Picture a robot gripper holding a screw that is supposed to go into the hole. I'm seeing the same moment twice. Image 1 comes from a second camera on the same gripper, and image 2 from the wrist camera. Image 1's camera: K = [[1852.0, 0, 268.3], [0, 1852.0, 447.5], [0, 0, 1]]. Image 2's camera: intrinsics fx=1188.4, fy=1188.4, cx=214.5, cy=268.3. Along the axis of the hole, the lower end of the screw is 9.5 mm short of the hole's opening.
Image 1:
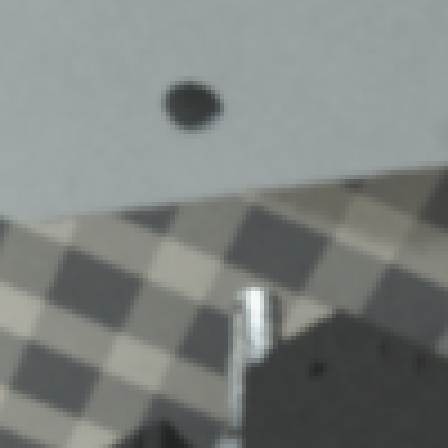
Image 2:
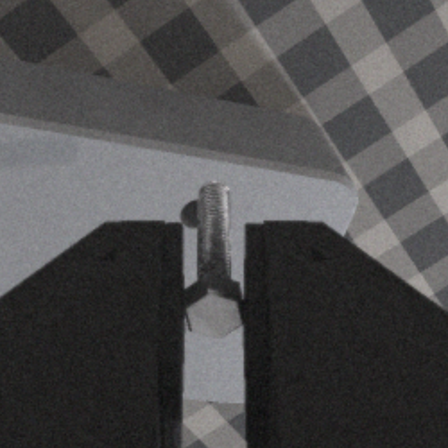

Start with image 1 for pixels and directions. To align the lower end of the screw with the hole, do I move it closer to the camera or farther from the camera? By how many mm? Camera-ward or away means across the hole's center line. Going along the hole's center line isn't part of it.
5.0 mm closer
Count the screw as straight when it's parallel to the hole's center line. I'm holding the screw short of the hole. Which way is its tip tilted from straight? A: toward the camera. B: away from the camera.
B
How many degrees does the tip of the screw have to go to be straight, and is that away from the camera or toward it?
11°, toward the camera
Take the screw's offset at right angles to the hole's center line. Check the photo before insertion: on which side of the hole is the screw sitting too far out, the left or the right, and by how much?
The right, 7.4 mm
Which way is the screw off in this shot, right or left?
It's off to the right.
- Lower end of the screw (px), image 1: (258, 307)
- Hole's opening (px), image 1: (193, 107)
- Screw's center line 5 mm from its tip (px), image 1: (257, 356)
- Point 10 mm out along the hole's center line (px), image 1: (154, 209)
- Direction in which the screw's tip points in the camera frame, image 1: [0.00, -0.61, 0.79]
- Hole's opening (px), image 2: (197, 214)
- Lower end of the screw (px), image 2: (214, 193)
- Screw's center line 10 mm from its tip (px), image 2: (214, 258)
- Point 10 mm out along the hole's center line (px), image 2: (220, 271)
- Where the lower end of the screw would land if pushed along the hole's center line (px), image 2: (191, 140)
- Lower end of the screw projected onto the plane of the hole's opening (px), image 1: (287, 208)
